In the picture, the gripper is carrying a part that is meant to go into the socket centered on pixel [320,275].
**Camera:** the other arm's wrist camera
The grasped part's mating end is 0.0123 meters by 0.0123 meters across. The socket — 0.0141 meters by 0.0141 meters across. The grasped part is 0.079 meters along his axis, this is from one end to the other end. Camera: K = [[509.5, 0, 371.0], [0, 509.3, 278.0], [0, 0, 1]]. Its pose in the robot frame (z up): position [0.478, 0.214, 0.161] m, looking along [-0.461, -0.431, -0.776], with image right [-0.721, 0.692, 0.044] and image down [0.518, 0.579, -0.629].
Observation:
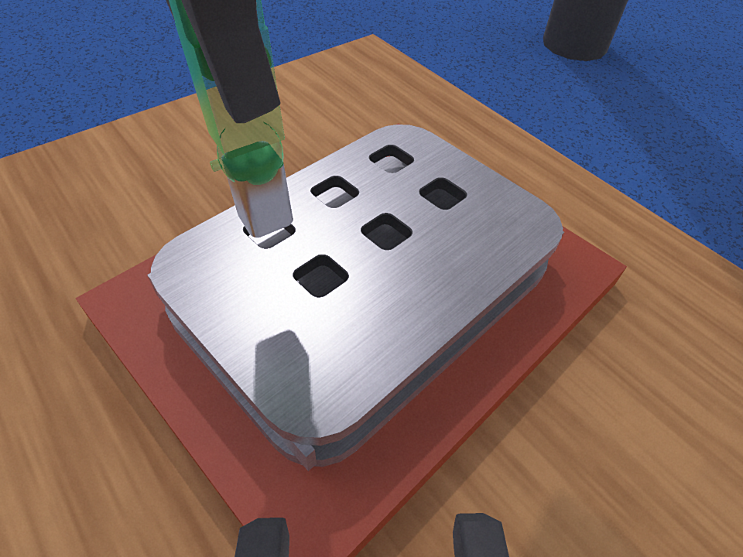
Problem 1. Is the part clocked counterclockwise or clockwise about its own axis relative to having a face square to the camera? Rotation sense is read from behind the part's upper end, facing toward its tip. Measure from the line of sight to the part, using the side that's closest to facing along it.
Counterclockwise
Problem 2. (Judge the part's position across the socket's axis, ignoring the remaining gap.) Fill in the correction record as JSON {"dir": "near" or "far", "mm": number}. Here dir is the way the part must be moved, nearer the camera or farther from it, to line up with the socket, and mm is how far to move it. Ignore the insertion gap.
{"dir": "far", "mm": 2.5}
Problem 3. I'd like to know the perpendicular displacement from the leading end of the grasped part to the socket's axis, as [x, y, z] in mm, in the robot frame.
[-13.2, 5.9, 0.0]
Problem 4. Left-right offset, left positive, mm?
14.2 mm
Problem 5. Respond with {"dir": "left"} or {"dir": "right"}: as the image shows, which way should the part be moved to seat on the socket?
{"dir": "right"}
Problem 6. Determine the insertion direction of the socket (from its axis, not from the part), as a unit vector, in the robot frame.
[0.00, 0.00, -1.00]
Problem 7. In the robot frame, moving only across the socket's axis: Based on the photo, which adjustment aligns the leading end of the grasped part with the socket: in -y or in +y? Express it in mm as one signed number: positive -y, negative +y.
-5.9
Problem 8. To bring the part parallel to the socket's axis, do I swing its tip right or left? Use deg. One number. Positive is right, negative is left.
-2.8
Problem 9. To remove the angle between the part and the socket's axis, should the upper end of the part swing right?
Yes
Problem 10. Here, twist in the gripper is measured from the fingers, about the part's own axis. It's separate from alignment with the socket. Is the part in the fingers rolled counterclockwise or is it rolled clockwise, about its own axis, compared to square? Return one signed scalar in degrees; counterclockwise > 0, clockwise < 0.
0.0
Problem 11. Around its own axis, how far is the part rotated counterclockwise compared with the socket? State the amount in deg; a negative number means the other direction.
-12.6
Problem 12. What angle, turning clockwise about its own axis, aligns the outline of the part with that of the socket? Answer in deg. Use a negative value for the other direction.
-12.6
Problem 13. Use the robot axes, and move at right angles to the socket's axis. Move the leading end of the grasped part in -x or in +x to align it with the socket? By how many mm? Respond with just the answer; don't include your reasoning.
-x, 13.2 mm
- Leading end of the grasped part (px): [265, 218]
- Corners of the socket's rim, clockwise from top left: [289, 273], [323, 252], [351, 276], [318, 299]
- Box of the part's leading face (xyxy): [237, 197, 294, 240]
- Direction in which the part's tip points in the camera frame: [0.00, 0.62, 0.78]
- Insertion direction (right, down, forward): [-0.04, 0.63, 0.78]
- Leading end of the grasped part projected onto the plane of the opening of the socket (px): [276, 285]
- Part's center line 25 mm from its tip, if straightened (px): [253, 140]
